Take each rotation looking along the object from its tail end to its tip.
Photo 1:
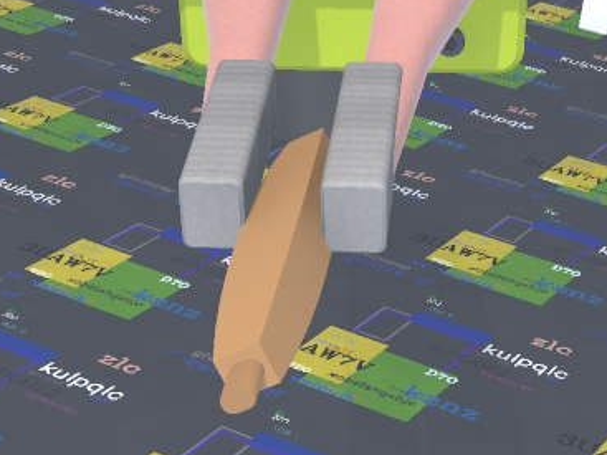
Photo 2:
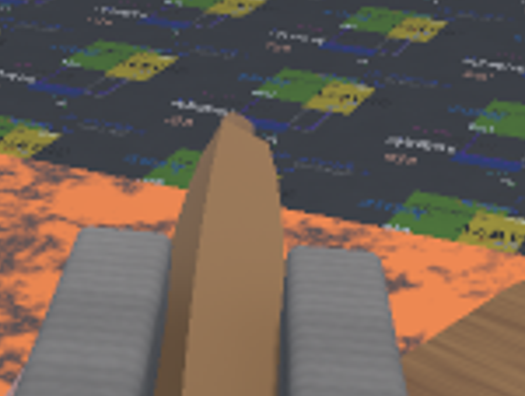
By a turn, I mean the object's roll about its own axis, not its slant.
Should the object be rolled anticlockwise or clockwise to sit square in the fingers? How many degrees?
25° anticlockwise
